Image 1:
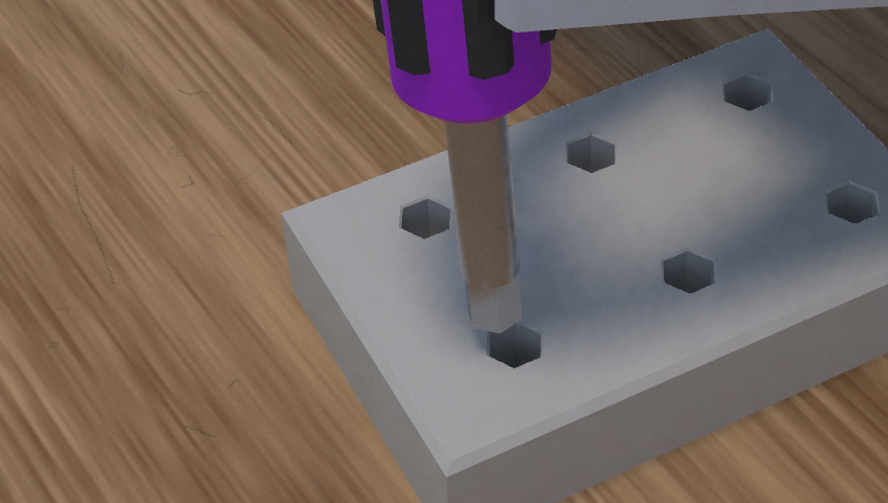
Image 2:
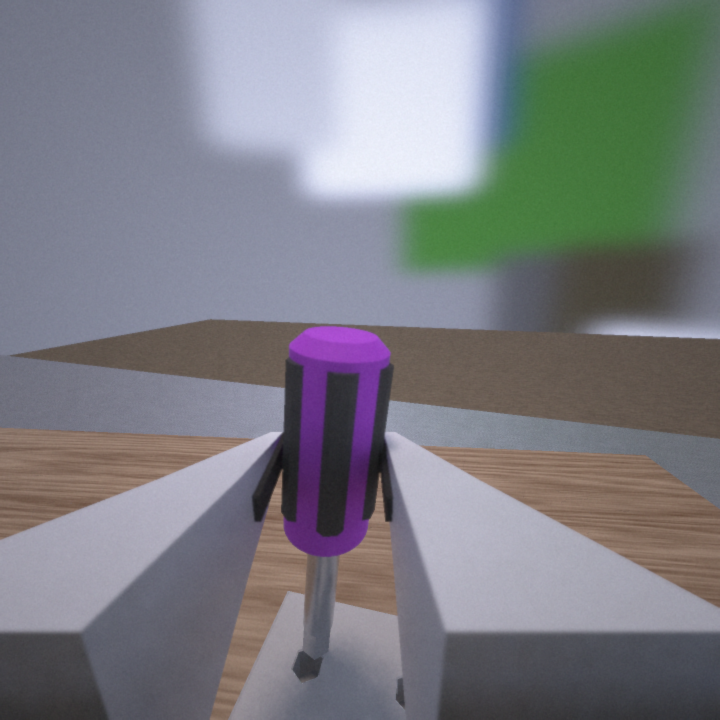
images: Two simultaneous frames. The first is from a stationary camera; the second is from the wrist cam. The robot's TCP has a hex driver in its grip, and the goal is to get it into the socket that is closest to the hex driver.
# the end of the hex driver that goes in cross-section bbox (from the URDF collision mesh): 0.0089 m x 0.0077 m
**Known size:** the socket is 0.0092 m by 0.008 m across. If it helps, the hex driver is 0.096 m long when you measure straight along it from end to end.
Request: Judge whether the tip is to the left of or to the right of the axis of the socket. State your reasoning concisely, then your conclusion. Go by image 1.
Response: Tip at (494, 316), socket at (515, 343)
Gap along the axis ≈ 5.5 mm
Pushed straight in, it lands at (495, 339)
Its miss has a component of 19.7 px to the left
Scale that way ≈ 6.43 px/mm
Offset = 19.7 / 6.43 = 3.1 mm
=> left

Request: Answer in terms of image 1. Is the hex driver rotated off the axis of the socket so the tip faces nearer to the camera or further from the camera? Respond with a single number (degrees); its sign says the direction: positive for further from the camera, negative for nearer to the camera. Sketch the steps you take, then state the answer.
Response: Tip at (494, 316)
50 mm back along its center line: (469, 49)
If it were straight, that would be at (490, 71)
The difference has a component of 24.5 px further from the camera
At about 4.97 px/mm, that's 24.5 / 4.97 = 4.9 mm
Its back end leans asin(4.9 / 50) = 6° that way, so its tip points nearer to the camera
=> -6

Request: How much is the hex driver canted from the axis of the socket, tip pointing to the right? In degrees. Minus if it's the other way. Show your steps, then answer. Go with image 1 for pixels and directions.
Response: Tip at (494, 316)
50 mm back along its center line: (469, 49)
If it were straight, that would be at (490, 71)
The difference has a component of 22.0 px to the left
At about 7.49 px/mm, that's 22.0 / 7.49 = 2.9 mm
Its back end leans asin(2.9 / 50) = 3° that way, so its tip points to the right
=> +3

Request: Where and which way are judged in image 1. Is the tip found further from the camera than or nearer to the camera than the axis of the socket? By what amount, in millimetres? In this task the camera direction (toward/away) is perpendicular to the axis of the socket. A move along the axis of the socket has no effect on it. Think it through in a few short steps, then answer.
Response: Image 1: tip at (494, 316), socket at (515, 343)
Image 2: tip at (316, 643), socket at (307, 663)
Let g be the gap along the axis, d the offset away from image 1's camera, and s the offset to the right in image 1
s ≈ -3.1 mm
In image 1 it looks 4.1 mm out along the axis: 0.64 g + 0.77 d + 0.01 s = 4.1
In image 2 it looks 3.7 mm out along the axis: 0.52 g - 0.71 d - 0.48 s = 3.7
Solving: g = 5.4 mm, d = 0.9 mm
=> 0.9 mm further

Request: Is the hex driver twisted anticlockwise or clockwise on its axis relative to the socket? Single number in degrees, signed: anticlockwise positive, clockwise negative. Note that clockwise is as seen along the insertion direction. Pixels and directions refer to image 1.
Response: +13
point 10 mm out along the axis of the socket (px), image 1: (514, 301)
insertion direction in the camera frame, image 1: [0.04, 0.68, 0.74]
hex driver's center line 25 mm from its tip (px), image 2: (321, 581)
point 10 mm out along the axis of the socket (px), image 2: (305, 639)
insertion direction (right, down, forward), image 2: [0.02, 0.96, 0.27]
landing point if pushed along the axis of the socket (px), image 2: (317, 656)
